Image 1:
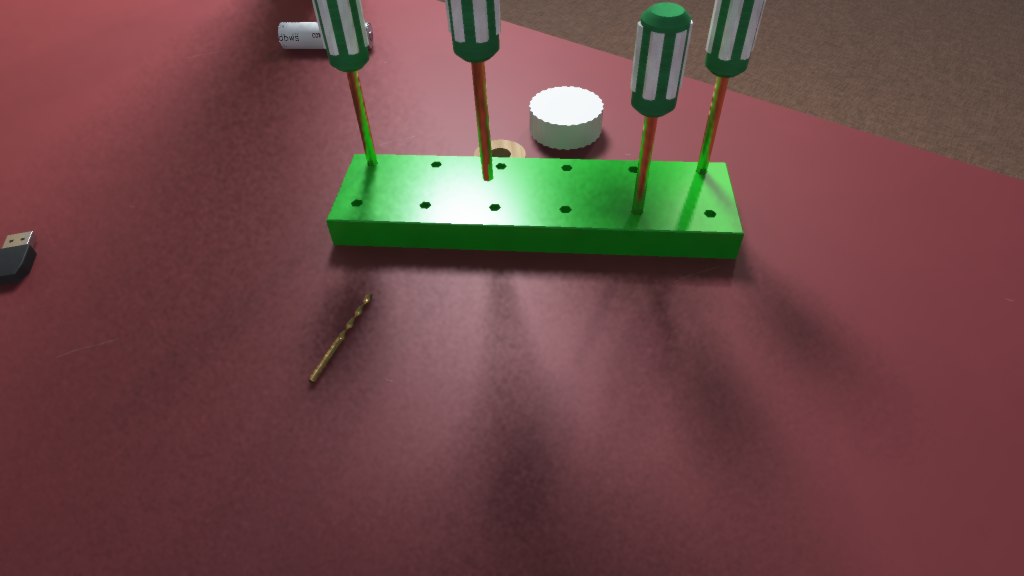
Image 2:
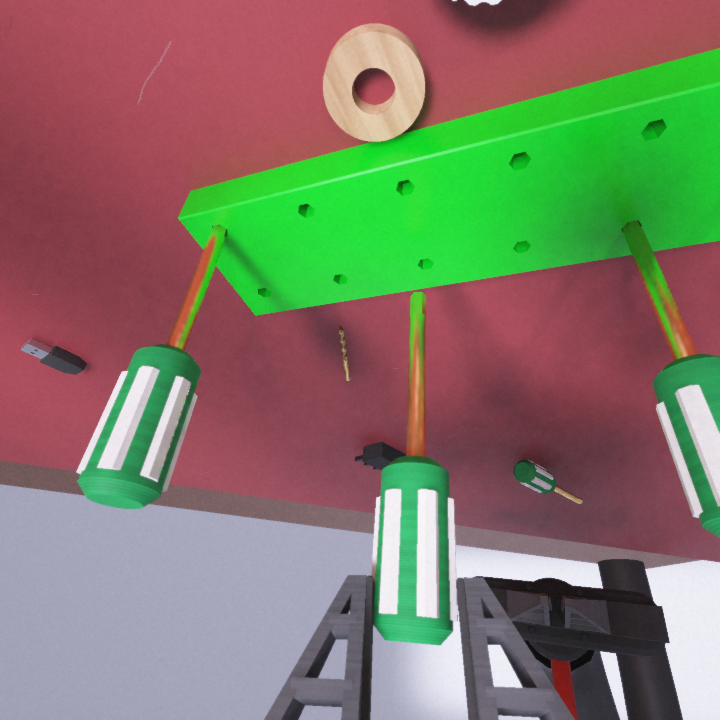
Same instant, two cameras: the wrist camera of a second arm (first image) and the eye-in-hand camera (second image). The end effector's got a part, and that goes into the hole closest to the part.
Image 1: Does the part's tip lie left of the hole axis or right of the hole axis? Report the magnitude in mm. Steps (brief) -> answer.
Tip at (488, 178), hole at (494, 207)
Gap along the axis ≈ 16.5 mm
Pushed straight in, it lands at (489, 205)
Its miss has a component of 4.9 px left
Scale that way ≈ 2.03 px/mm
Offset = 4.9 / 2.03 = 2.4 mm
So: 2.4 mm left
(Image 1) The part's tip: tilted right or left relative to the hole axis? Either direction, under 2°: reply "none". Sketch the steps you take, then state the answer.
Tip at (488, 178)
50 mm back along its center line: (479, 82)
If it were straight, that would be at (481, 81)
The difference has a component of 2.2 px left
At about 2.39 px/mm, that's 2.2 / 2.39 = 0.9 mm
Its rear end leans asin(0.9 / 50) = 1° that way, so its tip points right
So: none
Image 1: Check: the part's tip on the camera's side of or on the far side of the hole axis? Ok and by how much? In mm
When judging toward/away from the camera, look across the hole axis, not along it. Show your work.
Image 1: tip at (488, 178), hole at (494, 207)
Image 2: tip at (418, 295), hole at (425, 264)
Let g be the gap along the axis, d the offset away from image 1's camera, and s the offset to the right in image 1
s ≈ -2.4 mm
In image 1 it looks 13.7 mm out along the axis: 0.77 g + 0.63 d = 13.7
In image 2 it looks 10.9 mm out along the axis: 0.69 g - 0.69 d - 0.23 s = 10.9
Solving: g = 16.5 mm, d = 1.5 mm
So: 1.5 mm to the far side
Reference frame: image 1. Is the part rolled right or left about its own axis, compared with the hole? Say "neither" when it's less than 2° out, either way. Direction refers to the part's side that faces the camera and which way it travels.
left
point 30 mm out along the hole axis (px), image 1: (491, 156)
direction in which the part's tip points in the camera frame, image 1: [0.04, 0.68, 0.73]
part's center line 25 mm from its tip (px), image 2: (417, 353)
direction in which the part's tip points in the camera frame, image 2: [0.08, -0.84, 0.54]
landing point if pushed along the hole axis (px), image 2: (418, 263)
